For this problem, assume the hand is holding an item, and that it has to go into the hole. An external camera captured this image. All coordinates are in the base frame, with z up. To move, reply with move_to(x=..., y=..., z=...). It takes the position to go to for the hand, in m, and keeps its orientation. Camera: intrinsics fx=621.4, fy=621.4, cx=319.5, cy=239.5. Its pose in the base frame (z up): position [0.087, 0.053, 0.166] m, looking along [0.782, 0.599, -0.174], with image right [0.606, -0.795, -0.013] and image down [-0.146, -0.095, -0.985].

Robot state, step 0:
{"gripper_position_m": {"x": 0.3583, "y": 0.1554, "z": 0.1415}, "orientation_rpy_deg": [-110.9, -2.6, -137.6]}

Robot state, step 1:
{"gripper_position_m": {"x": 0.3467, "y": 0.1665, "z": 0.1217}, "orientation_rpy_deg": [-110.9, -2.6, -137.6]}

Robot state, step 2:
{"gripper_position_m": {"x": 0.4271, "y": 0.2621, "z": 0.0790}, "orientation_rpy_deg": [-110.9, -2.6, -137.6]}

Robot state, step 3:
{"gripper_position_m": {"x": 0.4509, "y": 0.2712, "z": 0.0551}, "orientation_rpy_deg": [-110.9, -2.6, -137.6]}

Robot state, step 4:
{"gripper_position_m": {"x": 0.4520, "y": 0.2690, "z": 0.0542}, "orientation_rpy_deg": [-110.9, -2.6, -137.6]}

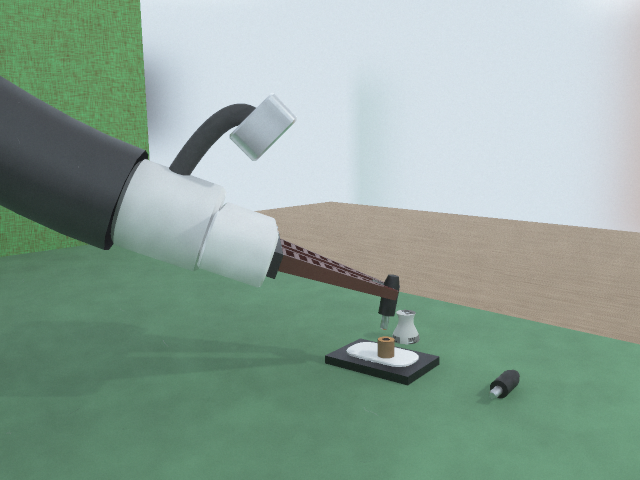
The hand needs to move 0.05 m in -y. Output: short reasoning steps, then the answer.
Now at {"x": 0.4520, "y": 0.2690, "z": 0.0542}
Move by {"x": 0.0000, "y": -0.0500, "z": 0.0000}
x: 0.4520 + 0.0000 = 0.4520
y: 0.2690 - 0.0500 = 0.2190
z: 0.0542 + 0.0000 = 0.0542
Answer: move_to(x=0.4520, y=0.2190, z=0.0542)

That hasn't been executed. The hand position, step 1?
{"x": 0.3467, "y": 0.1665, "z": 0.1217}
